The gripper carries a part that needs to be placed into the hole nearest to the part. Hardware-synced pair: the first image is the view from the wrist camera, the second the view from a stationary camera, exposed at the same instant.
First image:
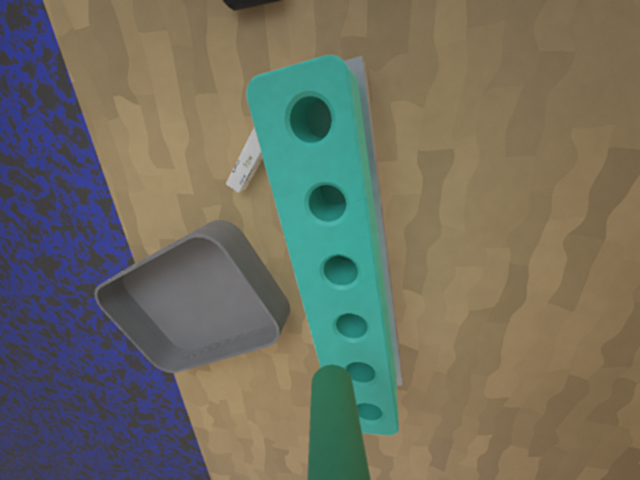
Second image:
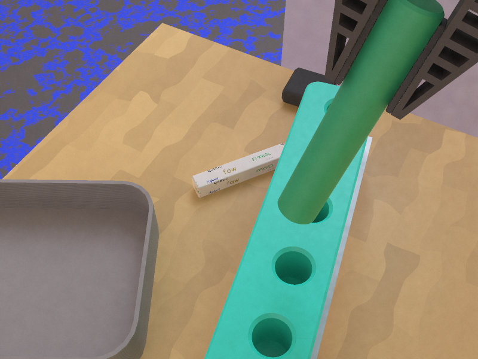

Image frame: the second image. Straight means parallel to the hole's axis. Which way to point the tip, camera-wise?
Away from the camera.

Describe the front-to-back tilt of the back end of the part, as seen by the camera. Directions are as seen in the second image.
Leaning away from the camera

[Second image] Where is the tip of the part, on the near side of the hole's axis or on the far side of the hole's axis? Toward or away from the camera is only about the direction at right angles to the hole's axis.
Far side

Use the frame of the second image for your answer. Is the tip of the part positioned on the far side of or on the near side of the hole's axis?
Far side

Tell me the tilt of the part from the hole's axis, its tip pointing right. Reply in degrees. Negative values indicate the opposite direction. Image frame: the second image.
-16.7

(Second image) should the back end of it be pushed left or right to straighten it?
left
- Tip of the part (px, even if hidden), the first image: [331, 382]
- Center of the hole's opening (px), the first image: [351, 328]
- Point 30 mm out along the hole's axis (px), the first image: [344, 373]
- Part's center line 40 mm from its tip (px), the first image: [338, 472]
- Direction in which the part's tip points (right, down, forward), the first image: [0.00, -0.13, 0.99]
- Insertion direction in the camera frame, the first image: [0.20, -0.42, 0.89]
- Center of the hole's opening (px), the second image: [293, 265]
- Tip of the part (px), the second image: [295, 210]
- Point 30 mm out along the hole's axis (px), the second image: [299, 232]
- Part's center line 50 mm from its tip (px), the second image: [348, 121]
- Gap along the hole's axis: 38.7 mm
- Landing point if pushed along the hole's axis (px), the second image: [289, 254]
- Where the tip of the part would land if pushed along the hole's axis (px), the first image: [343, 321]

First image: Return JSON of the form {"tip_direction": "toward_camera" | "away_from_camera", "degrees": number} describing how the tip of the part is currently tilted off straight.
{"tip_direction": "away_from_camera", "degrees": 18.7}

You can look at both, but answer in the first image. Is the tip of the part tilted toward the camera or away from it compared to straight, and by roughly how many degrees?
Away from the camera, 18.7°
